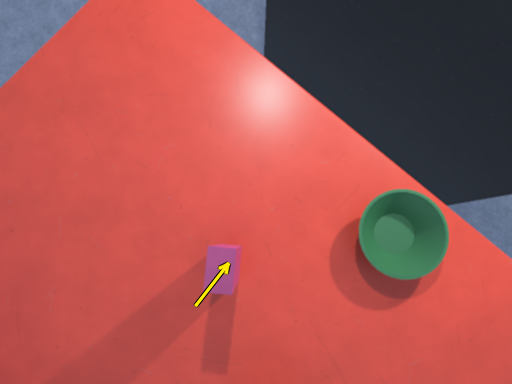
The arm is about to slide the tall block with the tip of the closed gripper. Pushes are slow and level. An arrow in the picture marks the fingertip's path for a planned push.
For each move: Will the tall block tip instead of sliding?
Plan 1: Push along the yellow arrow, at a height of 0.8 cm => No
